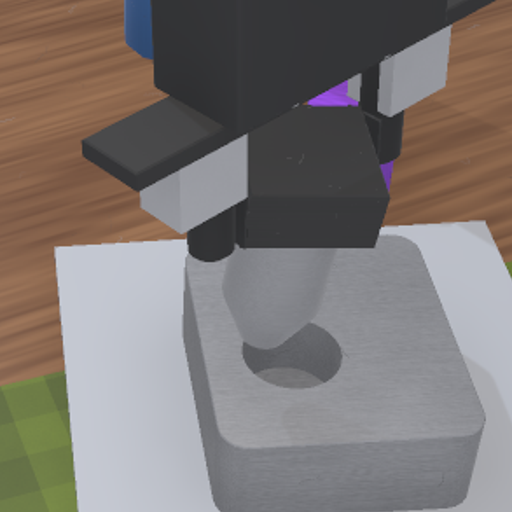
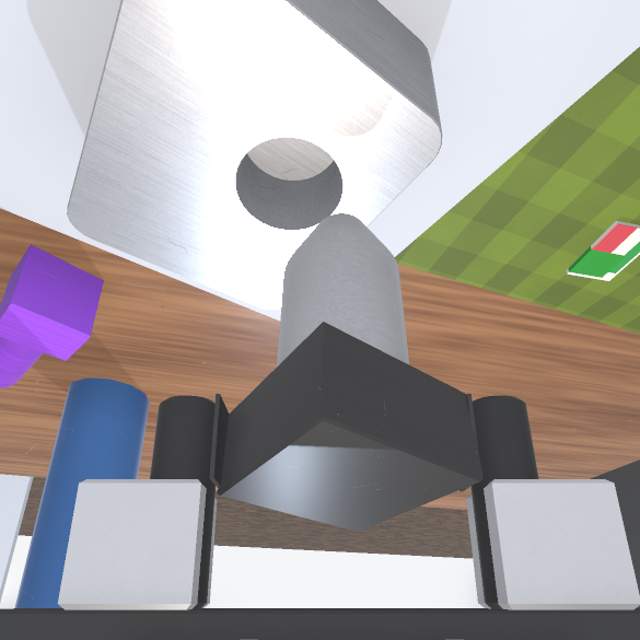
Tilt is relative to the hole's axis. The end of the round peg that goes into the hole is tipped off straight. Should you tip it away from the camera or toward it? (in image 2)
toward
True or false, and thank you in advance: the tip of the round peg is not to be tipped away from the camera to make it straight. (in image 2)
True
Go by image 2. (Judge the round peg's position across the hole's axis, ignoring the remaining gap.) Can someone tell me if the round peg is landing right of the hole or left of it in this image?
It's landing right of it.
